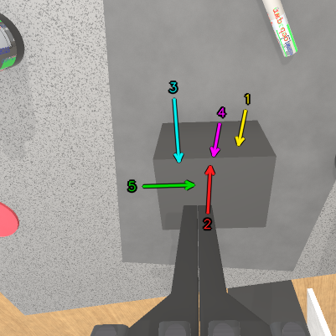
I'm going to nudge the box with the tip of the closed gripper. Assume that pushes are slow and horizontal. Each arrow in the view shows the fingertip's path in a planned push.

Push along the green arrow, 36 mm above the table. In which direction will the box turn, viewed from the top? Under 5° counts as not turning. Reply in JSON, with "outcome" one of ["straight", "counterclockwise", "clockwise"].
{"outcome": "counterclockwise"}

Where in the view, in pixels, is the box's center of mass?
[211, 172]

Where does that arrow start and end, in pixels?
From [143, 186] to [193, 184]
